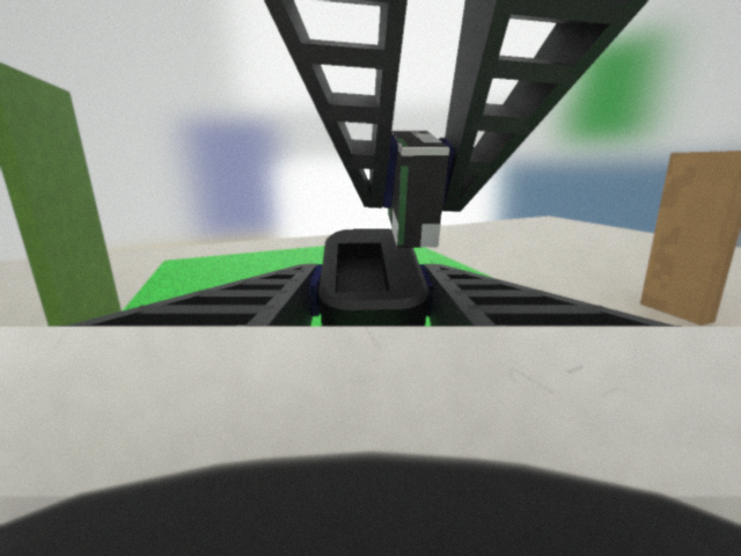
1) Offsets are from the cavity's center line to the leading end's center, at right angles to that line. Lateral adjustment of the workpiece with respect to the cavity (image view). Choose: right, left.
Left
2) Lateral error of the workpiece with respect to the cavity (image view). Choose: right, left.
Right
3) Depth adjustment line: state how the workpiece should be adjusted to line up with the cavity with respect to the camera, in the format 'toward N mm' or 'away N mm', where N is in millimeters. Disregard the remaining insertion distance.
toward 12.5 mm
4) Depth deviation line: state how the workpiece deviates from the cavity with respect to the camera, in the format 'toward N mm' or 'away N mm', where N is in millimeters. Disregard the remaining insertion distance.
away 12.5 mm
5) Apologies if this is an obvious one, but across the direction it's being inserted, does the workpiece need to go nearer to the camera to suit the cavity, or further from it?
nearer
